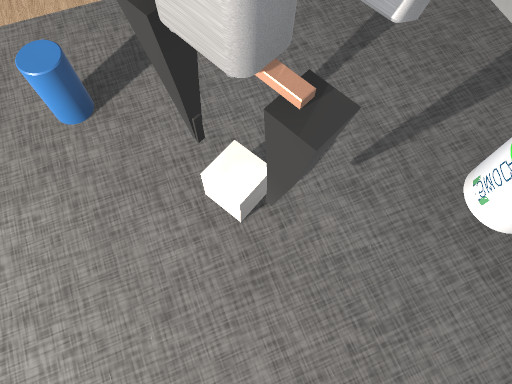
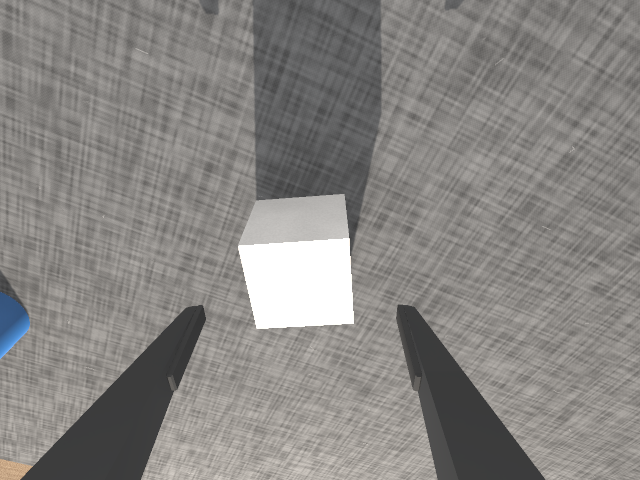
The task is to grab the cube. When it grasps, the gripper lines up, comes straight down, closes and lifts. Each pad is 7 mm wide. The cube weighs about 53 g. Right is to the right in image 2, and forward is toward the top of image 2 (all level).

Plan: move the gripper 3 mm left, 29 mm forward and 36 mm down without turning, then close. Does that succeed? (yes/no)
no

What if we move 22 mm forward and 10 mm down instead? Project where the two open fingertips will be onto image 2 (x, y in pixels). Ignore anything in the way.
(203, 245) and (398, 243)

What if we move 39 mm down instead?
(230, 253) and (382, 252)

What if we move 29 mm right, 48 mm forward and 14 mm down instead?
(283, 171) and (495, 168)

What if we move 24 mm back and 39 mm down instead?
(235, 295) and (378, 295)
